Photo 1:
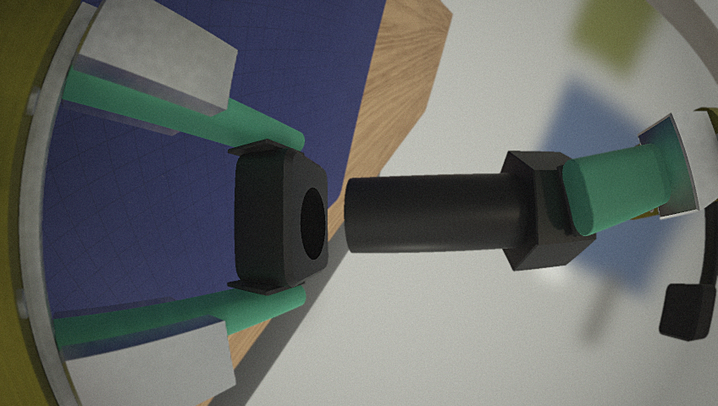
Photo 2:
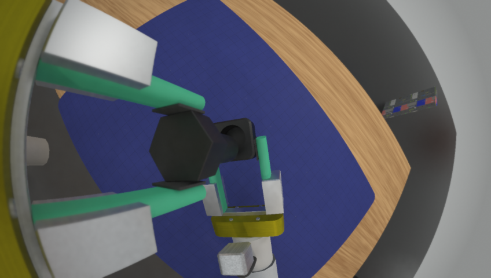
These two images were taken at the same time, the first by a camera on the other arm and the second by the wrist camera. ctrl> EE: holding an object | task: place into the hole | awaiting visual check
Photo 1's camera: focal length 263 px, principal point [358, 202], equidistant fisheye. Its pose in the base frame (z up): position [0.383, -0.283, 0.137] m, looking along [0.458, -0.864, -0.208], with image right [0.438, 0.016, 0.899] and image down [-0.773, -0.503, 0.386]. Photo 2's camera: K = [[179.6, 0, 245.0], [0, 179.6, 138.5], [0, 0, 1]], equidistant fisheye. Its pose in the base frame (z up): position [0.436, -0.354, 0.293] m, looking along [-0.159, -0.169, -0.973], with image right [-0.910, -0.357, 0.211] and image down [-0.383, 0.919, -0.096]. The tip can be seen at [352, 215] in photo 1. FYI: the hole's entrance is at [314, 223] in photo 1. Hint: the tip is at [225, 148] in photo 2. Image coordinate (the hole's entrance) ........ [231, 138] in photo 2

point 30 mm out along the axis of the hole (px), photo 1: [386, 222]
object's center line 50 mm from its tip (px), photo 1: [490, 211]
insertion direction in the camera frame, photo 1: [-0.98, 0.03, 0.18]
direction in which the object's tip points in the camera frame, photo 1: [-0.98, 0.03, 0.18]
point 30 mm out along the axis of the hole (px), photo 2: [222, 136]
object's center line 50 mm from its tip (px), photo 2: [202, 148]
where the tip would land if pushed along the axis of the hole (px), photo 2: [230, 148]
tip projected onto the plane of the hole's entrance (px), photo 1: [304, 216]

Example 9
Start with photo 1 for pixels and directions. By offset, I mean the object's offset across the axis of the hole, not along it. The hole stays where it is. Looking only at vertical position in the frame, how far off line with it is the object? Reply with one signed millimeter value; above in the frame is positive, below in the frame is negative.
+2.9 mm

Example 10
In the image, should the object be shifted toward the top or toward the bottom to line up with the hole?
Toward the bottom

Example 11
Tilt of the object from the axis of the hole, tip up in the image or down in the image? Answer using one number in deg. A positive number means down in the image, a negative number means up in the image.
0

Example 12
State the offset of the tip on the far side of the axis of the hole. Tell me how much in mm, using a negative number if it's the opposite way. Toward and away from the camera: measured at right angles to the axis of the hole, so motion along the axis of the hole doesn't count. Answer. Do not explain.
-10.9
